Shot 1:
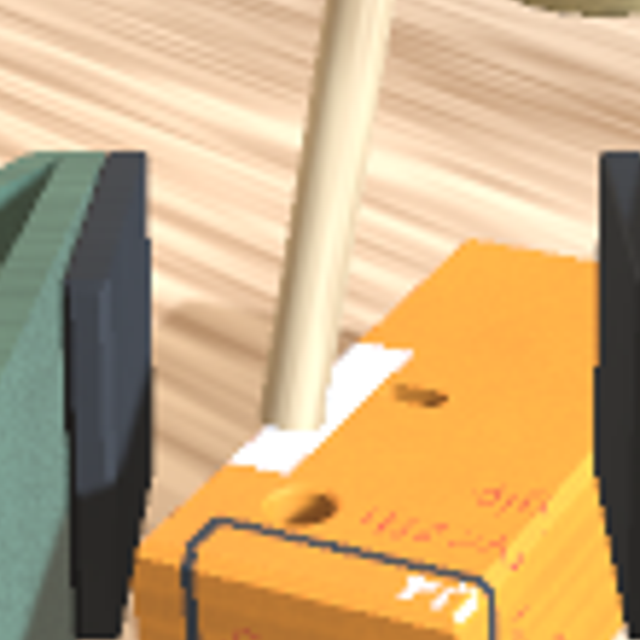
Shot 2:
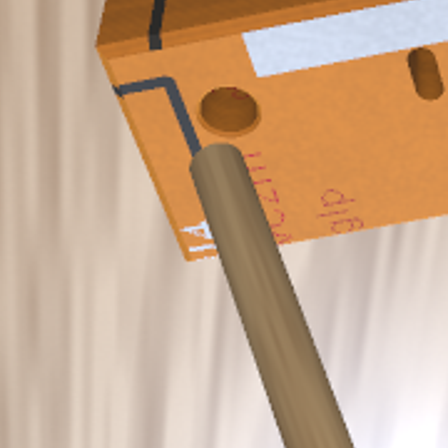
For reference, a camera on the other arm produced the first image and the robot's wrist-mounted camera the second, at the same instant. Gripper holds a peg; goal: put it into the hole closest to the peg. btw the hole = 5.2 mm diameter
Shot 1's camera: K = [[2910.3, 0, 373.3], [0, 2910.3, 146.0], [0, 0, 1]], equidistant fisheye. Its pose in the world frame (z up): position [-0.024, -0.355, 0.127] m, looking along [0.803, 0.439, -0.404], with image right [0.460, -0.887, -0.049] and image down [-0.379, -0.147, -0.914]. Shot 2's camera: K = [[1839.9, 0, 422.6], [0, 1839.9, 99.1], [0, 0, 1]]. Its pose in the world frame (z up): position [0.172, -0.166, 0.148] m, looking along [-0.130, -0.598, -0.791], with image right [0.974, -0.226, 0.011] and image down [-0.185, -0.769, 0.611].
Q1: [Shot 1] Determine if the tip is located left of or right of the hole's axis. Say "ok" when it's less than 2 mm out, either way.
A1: ok
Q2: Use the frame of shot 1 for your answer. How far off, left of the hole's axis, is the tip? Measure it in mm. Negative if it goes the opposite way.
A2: 0.3
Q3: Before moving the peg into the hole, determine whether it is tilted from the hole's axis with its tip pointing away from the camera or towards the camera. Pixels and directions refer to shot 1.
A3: towards
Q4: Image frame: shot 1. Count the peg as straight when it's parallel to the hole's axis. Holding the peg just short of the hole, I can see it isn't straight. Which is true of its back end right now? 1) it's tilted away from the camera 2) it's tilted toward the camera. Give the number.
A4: 1
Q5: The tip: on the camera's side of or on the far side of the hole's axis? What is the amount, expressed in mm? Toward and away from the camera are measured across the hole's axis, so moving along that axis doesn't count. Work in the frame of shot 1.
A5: camera's side, 0.5 mm
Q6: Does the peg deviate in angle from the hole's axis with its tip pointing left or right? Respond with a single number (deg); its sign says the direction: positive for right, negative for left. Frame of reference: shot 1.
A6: -13
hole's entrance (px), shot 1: (300, 505)
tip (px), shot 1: (290, 422)
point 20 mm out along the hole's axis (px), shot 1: (283, 260)
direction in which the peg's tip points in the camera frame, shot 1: [-0.16, 0.97, 0.19]
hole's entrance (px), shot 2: (228, 112)
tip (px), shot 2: (216, 164)
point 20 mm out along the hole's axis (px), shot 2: (210, 264)
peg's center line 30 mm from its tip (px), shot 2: (307, 414)
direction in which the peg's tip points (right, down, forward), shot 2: [-0.31, -0.60, 0.74]
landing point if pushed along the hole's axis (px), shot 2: (222, 113)
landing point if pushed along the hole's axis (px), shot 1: (296, 508)
